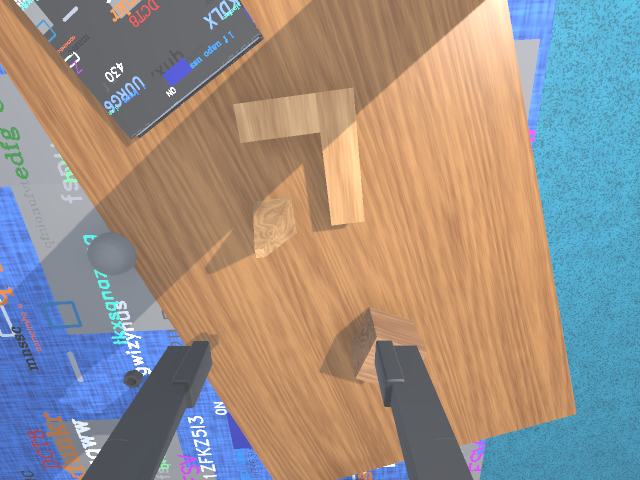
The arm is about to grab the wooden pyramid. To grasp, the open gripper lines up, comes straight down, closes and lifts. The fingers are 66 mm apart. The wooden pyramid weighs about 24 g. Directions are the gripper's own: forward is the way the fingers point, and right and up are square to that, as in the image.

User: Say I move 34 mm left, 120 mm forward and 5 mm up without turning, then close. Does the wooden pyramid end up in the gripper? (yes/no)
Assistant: yes

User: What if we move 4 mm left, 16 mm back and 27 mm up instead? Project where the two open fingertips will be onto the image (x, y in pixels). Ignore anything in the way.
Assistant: (176, 318) and (376, 318)

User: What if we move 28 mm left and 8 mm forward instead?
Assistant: (150, 340) and (305, 339)

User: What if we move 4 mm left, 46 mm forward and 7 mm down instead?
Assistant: (231, 306) and (353, 306)

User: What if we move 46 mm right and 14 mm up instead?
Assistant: (325, 324) and (495, 323)
